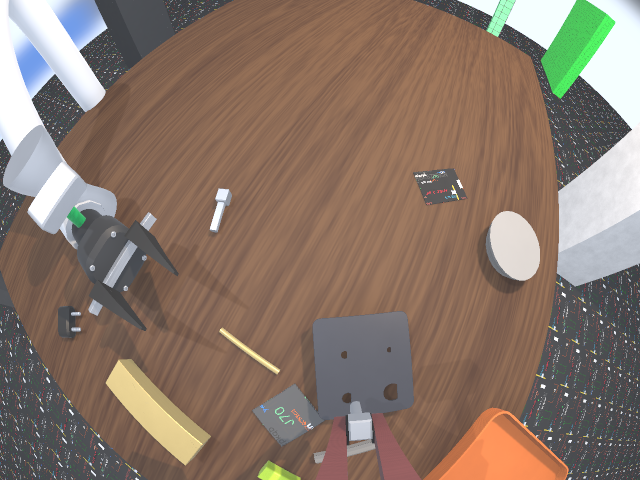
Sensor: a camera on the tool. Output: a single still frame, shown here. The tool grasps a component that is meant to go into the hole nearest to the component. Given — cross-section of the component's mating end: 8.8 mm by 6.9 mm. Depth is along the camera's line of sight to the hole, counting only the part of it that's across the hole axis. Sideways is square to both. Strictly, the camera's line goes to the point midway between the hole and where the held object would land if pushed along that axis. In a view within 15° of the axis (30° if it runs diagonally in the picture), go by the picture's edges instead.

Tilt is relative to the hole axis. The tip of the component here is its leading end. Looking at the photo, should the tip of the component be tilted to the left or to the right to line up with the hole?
To the left.

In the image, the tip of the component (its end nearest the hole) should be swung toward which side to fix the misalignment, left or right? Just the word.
left

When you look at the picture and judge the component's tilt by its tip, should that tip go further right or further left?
The tip should go further left.

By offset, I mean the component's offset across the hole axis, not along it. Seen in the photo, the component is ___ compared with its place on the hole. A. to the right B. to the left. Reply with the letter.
A

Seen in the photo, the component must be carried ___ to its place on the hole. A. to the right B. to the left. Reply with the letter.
B

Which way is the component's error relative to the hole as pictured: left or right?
Right

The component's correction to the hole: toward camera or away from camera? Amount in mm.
Away from camera, 2 mm.

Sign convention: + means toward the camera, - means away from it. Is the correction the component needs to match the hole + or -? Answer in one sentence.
The correction is -.

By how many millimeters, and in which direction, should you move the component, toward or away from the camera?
2 mm away from the camera
